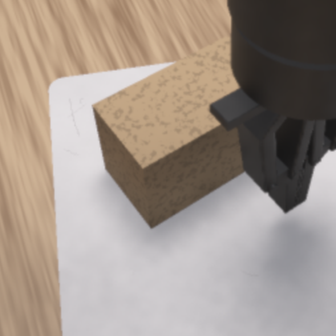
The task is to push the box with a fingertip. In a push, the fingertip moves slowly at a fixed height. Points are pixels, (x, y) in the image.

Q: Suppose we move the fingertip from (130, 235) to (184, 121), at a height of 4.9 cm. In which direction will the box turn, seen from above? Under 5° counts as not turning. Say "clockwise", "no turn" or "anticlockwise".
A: clockwise
